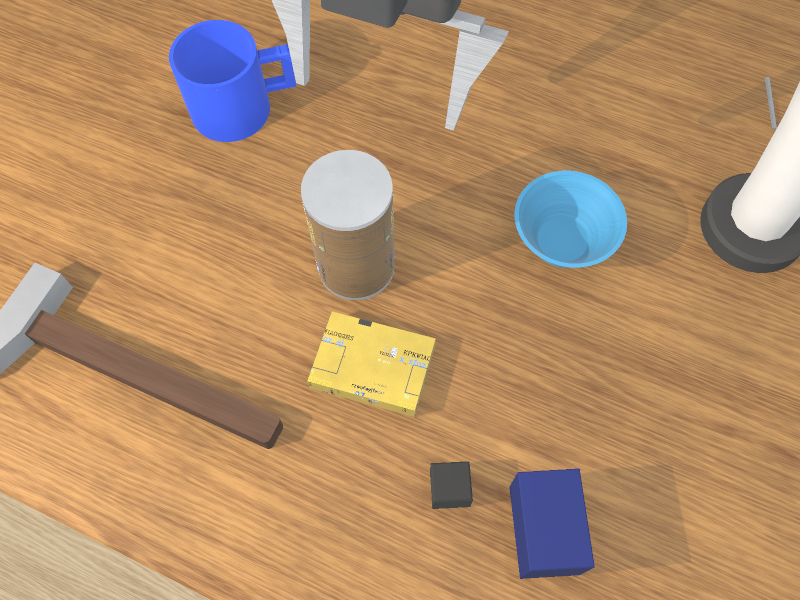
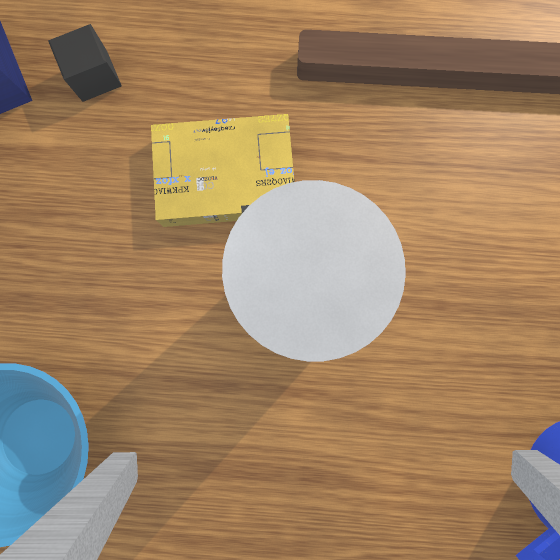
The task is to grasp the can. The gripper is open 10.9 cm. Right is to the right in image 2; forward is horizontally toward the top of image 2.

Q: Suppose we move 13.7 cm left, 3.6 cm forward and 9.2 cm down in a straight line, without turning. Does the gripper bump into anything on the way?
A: No
